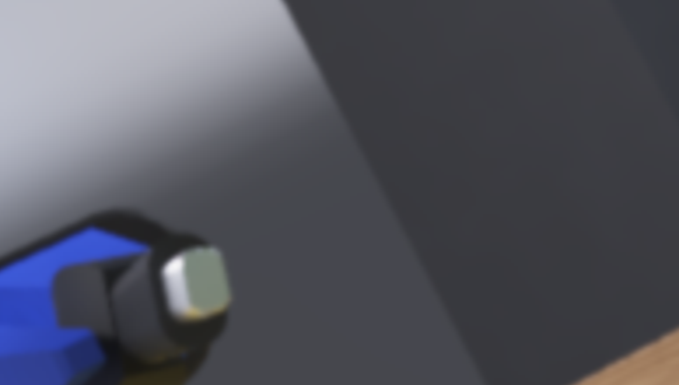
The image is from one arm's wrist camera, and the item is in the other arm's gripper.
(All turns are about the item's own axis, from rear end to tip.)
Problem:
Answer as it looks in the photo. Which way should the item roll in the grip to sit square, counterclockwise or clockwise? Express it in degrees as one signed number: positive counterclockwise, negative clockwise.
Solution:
15
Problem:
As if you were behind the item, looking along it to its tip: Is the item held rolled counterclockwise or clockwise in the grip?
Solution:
Counterclockwise
